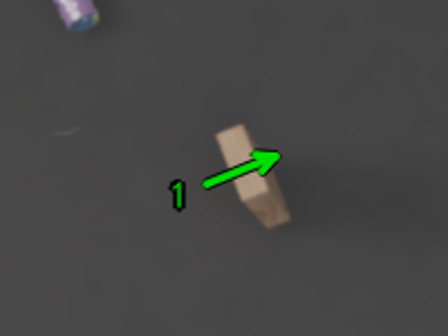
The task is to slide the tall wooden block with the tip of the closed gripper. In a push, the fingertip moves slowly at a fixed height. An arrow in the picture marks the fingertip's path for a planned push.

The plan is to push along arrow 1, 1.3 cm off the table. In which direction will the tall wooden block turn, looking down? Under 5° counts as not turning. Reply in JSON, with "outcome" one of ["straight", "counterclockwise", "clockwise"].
{"outcome": "clockwise"}
